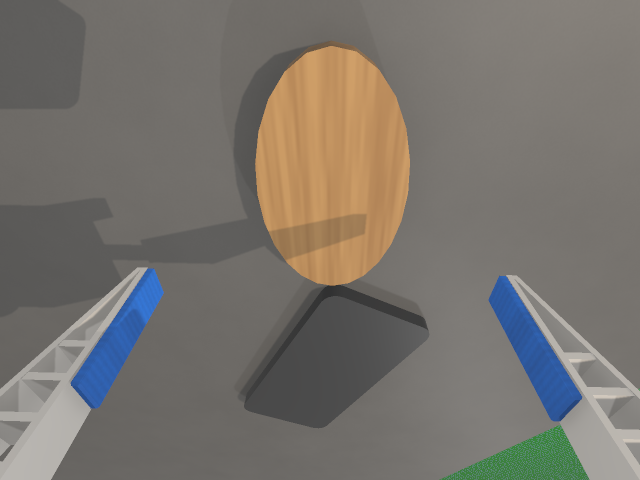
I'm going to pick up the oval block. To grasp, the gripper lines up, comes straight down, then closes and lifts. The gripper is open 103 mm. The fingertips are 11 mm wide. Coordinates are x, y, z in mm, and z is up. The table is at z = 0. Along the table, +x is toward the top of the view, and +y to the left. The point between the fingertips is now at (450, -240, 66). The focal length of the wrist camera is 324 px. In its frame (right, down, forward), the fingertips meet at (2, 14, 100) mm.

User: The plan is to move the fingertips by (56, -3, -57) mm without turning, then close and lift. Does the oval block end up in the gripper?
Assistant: No.

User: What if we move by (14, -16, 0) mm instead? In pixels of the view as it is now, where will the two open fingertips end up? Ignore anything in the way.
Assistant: (201, 246) and (566, 254)

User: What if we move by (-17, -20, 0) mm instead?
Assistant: (233, 317) and (537, 324)

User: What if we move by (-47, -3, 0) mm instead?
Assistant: (203, 366) and (463, 373)

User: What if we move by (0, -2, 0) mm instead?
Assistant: (164, 280) and (497, 287)

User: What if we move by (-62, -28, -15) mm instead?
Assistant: (274, 357) and (499, 363)

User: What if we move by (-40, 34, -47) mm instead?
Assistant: (154, 271) and (359, 275)

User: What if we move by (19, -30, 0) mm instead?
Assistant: (245, 232) and (626, 239)

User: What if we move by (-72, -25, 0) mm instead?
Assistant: (264, 399) and (498, 406)
